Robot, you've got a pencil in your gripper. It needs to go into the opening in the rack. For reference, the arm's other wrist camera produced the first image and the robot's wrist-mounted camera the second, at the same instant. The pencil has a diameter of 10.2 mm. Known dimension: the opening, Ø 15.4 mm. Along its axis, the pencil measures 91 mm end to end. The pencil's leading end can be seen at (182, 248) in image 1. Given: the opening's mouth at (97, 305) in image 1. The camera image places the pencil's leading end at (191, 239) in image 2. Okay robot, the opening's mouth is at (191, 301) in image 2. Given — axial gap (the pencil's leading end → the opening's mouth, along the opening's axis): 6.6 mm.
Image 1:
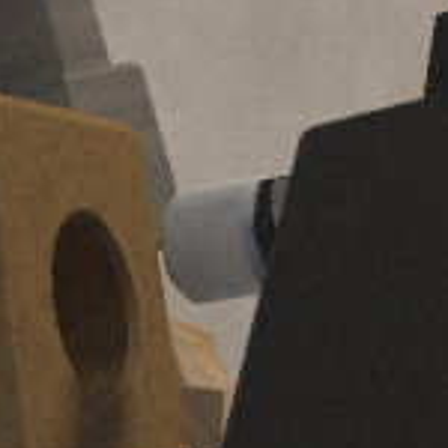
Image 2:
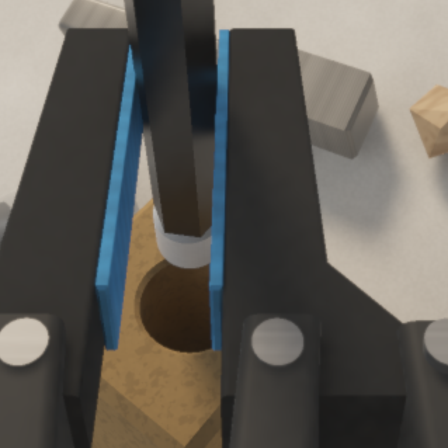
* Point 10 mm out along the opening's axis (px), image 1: (204, 281)
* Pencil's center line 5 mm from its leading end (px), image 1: (234, 239)
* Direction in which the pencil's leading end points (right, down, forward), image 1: [-0.94, 0.20, 0.28]
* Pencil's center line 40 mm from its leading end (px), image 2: (175, 70)
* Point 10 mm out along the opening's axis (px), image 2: (188, 262)
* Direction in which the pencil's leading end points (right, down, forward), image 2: [0.01, 0.69, 0.72]
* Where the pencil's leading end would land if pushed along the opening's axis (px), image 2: (193, 265)
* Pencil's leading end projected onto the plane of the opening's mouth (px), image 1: (114, 264)
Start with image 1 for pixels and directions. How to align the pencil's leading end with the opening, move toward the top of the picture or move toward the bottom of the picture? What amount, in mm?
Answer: Down, 3.2 mm
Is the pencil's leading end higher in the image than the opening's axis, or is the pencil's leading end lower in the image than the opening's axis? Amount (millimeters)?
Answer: Higher, 3.2 mm
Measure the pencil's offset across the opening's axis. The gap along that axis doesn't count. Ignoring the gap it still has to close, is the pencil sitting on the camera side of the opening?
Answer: No
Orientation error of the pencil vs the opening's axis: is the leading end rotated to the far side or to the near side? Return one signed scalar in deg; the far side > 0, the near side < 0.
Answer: 5
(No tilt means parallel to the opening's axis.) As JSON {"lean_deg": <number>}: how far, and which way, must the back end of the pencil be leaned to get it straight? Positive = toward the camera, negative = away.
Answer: {"lean_deg": -5}
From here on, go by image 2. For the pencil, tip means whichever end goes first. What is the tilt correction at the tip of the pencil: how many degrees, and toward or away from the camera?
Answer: 6° toward the camera
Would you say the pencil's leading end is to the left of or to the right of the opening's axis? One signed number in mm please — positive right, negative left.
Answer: 0.7
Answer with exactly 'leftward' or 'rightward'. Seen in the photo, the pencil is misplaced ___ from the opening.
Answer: rightward
